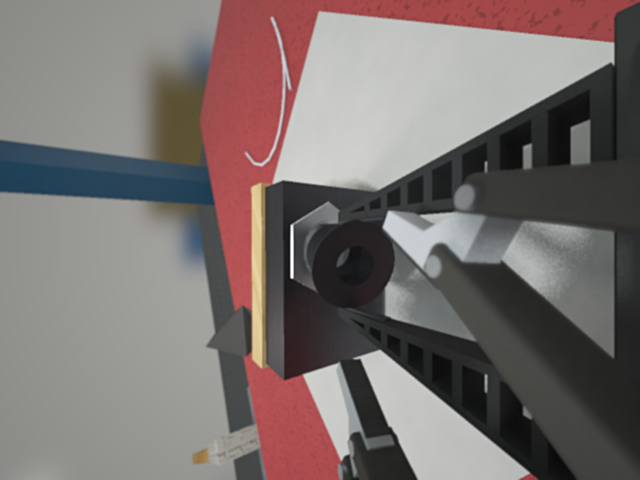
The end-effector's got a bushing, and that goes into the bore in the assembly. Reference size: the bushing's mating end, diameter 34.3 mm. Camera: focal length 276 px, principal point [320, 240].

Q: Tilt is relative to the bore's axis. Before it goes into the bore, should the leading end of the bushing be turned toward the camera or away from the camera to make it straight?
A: toward

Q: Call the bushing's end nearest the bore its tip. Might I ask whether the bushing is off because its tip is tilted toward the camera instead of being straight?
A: No

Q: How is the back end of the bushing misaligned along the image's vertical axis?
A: Tilted down

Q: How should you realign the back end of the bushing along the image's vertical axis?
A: Tilt it up

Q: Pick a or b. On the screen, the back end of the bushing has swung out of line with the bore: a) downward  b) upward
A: a

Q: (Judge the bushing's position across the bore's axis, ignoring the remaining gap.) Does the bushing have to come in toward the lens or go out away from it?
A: out
